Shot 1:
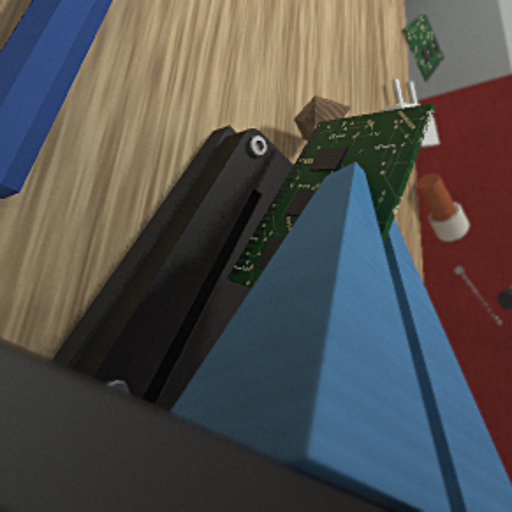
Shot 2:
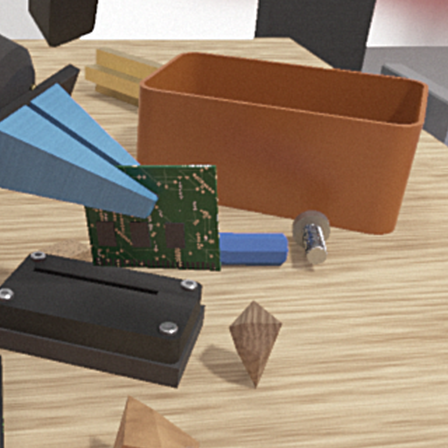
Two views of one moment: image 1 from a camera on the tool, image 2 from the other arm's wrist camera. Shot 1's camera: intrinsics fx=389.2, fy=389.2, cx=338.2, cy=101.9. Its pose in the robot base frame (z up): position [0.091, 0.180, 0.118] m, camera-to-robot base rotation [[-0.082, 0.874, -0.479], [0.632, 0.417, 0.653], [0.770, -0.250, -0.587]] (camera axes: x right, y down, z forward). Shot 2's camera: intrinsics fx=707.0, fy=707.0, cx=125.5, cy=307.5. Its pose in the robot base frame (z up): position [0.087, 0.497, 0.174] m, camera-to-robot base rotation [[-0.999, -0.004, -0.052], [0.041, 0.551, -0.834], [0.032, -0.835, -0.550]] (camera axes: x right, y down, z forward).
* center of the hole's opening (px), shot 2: (94, 280)
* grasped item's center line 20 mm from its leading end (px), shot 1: (328, 191)
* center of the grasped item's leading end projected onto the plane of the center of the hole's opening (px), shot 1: (255, 195)
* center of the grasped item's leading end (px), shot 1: (280, 191)
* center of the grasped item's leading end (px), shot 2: (155, 268)
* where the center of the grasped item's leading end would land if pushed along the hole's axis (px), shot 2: (154, 291)
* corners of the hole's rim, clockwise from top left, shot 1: (254, 188), (262, 195), (154, 406), (142, 401)
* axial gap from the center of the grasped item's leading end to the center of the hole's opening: 0.0111 m
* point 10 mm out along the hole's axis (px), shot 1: (236, 279)
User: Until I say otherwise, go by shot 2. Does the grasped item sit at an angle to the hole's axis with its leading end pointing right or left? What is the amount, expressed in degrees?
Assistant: 8° right
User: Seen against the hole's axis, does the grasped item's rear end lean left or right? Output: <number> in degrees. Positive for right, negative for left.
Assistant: -8
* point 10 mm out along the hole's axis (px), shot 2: (94, 259)
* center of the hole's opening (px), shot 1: (213, 278)
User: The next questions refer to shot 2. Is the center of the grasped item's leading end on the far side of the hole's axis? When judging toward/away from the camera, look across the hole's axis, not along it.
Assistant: no
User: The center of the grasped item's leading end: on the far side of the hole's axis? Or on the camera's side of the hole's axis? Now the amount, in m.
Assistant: 0.0071 m to the camera's side
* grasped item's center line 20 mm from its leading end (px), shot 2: (150, 222)
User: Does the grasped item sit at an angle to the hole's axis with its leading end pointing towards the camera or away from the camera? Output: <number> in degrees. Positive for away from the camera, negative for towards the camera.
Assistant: -3
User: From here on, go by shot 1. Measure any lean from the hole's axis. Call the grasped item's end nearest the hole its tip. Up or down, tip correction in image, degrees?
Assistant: Down 7°
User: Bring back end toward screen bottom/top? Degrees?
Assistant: Toward screen top, 7°
